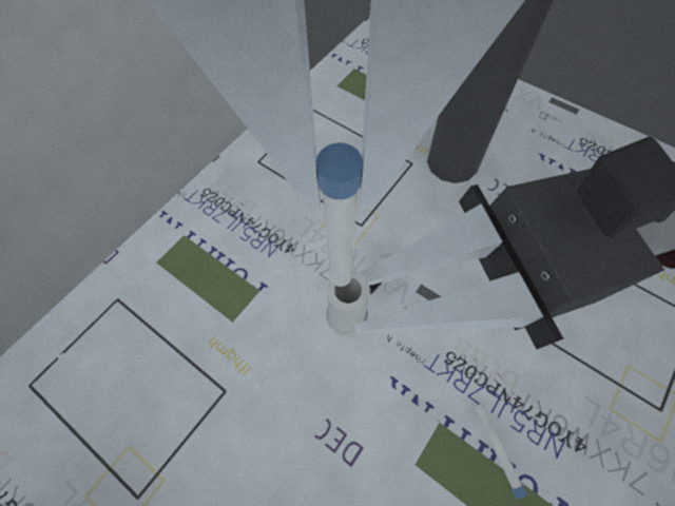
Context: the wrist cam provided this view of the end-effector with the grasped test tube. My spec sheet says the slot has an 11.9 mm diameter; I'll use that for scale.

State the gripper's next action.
Move the grasped test tube 3.2 mm right and 4.2 mm closer to the camera. Then push it straight in.

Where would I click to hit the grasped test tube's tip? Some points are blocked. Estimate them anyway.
(340, 276)

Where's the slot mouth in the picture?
(348, 290)

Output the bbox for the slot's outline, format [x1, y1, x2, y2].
[334, 276, 361, 303]

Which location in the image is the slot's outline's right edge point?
(362, 290)

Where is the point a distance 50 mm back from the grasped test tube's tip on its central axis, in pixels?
(340, 224)

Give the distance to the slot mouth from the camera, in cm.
18.3 cm

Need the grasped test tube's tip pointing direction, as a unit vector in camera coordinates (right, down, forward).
[0.01, 0.39, 0.92]

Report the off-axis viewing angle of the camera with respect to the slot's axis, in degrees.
18°

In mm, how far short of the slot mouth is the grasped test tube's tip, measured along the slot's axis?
5.4 mm

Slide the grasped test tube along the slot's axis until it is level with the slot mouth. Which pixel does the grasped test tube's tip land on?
(340, 280)

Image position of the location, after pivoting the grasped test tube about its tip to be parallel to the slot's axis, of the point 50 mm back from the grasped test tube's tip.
(340, 221)
